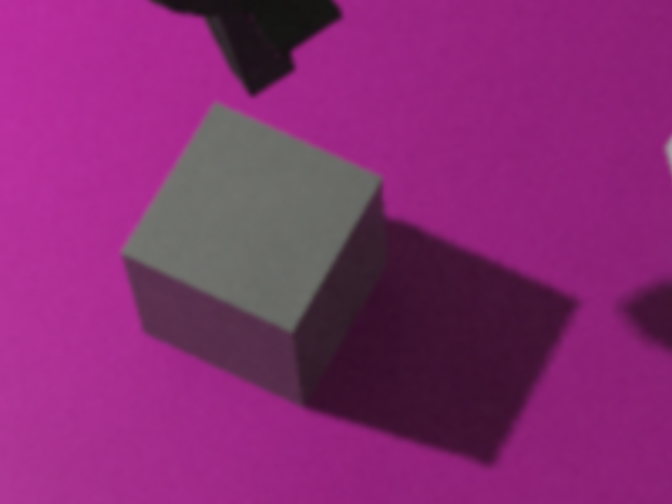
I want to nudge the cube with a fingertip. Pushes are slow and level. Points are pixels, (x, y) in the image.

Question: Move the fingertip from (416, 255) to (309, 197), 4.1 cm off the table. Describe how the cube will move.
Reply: It slides, and turns counterclockwise by about 35° (seen from above).
